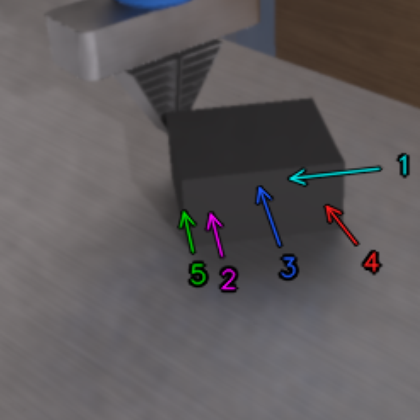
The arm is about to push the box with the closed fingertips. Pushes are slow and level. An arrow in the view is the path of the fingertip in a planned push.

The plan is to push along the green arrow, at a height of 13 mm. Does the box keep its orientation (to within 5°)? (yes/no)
no
